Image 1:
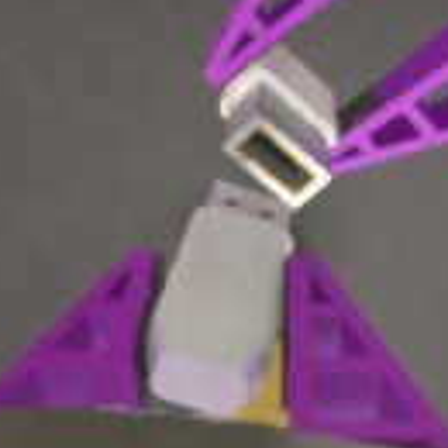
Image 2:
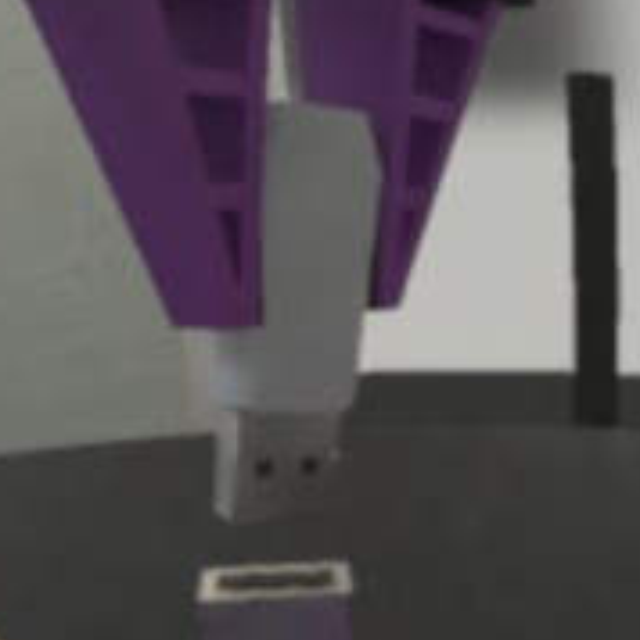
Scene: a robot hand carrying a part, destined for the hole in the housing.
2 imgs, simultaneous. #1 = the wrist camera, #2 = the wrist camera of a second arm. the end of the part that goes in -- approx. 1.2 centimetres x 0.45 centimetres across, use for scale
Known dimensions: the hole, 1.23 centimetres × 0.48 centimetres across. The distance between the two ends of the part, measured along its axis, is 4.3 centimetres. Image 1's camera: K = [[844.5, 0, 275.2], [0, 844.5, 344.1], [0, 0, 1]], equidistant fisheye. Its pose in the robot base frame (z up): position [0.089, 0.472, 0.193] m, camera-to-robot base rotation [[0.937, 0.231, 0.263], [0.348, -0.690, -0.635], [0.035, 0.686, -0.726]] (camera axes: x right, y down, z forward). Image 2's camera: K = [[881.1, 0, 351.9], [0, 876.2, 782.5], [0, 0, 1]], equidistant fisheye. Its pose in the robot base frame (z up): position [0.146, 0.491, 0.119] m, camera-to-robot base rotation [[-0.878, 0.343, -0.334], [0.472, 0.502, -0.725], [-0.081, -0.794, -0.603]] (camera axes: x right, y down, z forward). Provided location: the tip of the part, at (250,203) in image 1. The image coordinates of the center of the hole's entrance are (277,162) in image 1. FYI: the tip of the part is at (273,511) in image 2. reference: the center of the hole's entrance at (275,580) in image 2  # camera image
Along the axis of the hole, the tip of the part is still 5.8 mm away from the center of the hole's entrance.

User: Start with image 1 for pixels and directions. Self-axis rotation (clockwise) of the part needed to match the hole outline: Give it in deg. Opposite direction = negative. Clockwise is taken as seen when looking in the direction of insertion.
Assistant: 27
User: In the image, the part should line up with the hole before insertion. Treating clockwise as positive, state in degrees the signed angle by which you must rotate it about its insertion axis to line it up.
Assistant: +27°
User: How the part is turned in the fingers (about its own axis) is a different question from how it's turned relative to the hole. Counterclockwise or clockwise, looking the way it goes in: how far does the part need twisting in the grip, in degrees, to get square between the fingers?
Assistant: counterclockwise, 17 degrees
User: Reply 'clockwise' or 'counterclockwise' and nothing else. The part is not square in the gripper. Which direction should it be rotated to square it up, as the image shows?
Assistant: counterclockwise
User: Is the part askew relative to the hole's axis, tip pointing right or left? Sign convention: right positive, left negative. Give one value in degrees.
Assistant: 5
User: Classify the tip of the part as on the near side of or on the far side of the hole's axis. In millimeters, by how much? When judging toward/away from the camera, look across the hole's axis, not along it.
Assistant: Far side, 4.1 mm
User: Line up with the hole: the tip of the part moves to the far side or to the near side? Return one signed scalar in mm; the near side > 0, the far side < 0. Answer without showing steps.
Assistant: 4.1
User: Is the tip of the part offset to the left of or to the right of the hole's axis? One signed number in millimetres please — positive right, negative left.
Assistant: -3.6
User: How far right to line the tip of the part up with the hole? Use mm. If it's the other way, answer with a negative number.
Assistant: 3.6
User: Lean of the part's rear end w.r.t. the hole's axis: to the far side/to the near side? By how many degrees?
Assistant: Near side, 4°
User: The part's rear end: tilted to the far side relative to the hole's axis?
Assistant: No
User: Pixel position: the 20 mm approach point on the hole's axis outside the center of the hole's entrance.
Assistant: (274,233)
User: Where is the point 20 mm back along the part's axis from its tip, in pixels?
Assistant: (230,273)
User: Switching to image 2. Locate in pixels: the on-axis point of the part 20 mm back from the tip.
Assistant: (288,327)
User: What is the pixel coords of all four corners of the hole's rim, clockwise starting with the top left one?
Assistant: (217,574), (332,569), (336,587), (214,593)
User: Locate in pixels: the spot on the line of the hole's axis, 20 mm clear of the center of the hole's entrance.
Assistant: (267,392)
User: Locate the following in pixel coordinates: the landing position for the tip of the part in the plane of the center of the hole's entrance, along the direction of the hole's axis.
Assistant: (275,560)
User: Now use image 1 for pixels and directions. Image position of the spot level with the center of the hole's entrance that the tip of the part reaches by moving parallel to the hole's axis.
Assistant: (252,184)
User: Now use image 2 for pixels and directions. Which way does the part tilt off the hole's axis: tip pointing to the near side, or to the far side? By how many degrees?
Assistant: 0°
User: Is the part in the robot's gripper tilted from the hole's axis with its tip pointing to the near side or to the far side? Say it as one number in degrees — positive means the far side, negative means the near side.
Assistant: 0
